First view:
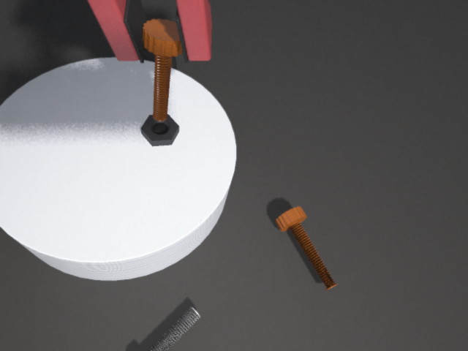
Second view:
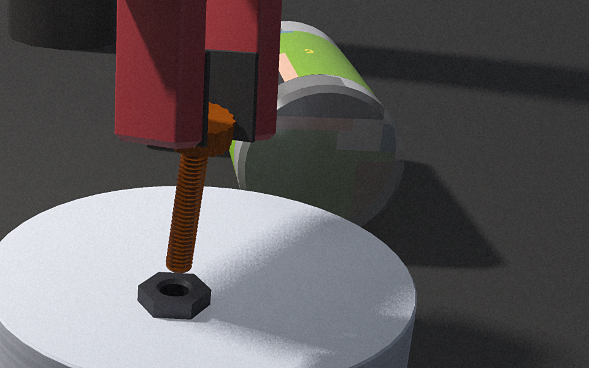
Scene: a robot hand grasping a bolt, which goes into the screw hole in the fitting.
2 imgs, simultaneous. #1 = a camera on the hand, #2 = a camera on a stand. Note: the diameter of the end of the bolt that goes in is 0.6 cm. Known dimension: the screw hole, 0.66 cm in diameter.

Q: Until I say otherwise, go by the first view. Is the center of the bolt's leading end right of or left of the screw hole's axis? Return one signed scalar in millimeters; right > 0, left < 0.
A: 0
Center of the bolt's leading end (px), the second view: (178, 266)
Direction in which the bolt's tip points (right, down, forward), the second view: [-0.18, 0.84, 0.51]
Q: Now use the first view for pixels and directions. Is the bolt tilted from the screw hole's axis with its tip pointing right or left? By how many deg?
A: 6° left
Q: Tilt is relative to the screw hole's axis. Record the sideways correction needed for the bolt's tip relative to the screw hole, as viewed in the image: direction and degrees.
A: Right, 6°
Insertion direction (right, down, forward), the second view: [-0.09, 0.92, 0.38]
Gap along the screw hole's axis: 6 mm
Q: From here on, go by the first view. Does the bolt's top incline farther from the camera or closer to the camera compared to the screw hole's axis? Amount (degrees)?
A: 9° farther
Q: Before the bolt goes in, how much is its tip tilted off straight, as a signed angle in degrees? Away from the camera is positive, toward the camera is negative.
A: -9°
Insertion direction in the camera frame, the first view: [-0.16, 0.49, 0.86]
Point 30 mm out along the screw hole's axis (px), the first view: (156, 74)
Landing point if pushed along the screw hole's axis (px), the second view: (177, 288)
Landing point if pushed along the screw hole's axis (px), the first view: (160, 125)
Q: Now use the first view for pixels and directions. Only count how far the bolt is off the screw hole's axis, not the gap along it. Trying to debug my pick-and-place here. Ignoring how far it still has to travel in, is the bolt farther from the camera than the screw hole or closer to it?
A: Farther
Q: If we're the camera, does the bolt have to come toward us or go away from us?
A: toward us
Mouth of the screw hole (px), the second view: (174, 287)
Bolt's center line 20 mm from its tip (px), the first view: (162, 76)
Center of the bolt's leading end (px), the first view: (160, 116)
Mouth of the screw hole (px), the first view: (160, 127)
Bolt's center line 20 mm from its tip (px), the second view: (189, 191)
